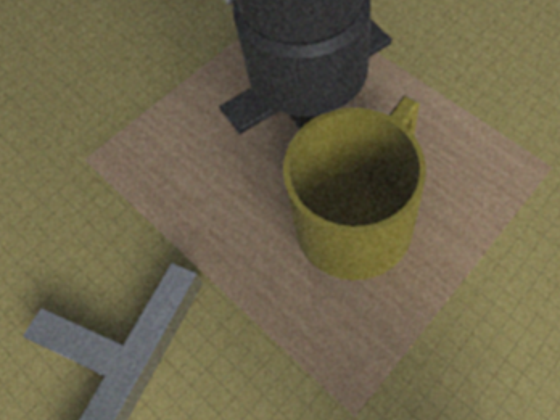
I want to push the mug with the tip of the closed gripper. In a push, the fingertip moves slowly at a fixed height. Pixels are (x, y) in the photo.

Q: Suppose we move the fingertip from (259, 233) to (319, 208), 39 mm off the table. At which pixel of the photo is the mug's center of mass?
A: (359, 194)

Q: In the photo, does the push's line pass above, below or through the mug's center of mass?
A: Through it

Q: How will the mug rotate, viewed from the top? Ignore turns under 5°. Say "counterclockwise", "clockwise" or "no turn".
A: no turn
